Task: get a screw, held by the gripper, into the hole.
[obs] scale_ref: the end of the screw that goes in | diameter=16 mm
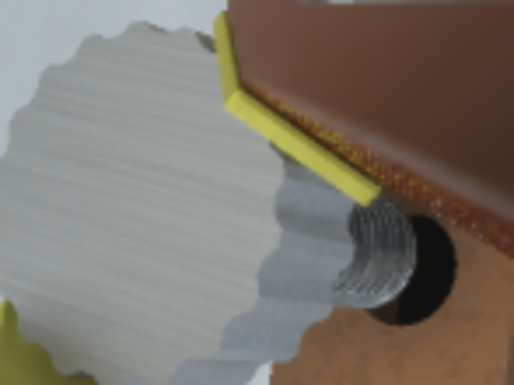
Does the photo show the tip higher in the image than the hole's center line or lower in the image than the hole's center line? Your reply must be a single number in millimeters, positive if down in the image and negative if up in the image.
-0.4
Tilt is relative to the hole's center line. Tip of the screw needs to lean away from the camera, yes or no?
No
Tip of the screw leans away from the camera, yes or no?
Yes
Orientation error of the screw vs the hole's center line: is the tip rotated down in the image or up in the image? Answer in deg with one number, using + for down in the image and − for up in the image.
-4.5
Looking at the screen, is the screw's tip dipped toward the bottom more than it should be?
No
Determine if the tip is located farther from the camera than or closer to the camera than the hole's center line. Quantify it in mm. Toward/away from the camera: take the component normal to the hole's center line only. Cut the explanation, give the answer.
Closer, 0.1 mm
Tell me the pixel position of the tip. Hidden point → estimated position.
[366, 251]
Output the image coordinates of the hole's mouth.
[403, 268]
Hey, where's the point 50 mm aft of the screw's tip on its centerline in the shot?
[156, 209]
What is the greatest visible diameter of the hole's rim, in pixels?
116 px
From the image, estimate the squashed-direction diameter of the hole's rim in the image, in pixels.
103 px
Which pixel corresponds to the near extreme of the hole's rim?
[452, 287]
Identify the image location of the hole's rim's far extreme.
[356, 250]
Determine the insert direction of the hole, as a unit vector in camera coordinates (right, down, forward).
[0.60, 0.22, 0.77]
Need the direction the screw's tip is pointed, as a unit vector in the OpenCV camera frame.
[0.58, 0.13, 0.81]
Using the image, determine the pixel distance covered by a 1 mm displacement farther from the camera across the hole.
6.1
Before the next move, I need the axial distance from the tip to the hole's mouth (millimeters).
11.6 mm
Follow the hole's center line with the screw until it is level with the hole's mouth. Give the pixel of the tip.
[404, 266]
